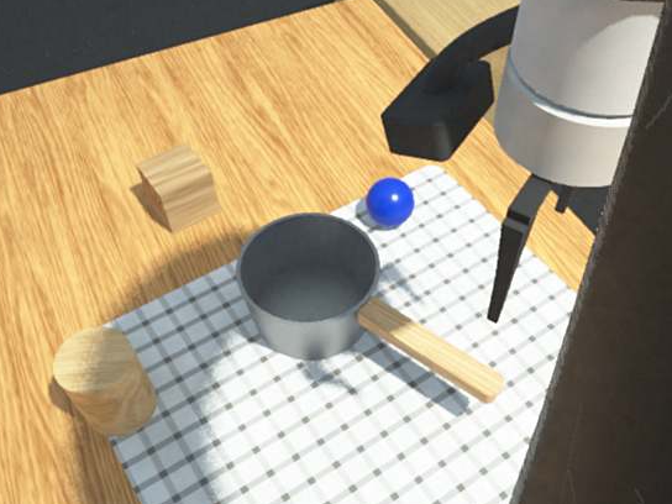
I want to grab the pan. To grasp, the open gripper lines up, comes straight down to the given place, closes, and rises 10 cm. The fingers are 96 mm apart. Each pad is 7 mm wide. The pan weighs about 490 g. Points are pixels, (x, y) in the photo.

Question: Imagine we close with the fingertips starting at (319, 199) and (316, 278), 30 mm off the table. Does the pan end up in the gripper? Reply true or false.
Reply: true
